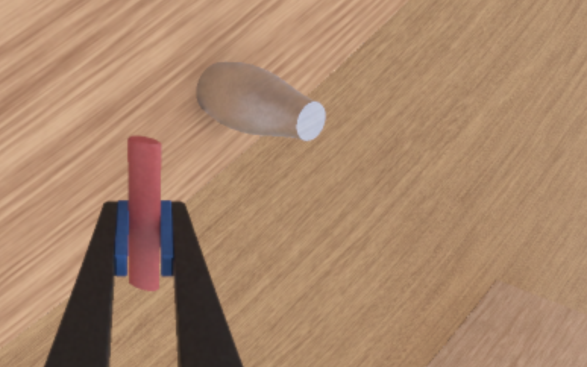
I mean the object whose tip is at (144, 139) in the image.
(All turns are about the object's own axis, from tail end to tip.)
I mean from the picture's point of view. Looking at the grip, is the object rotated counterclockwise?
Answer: No
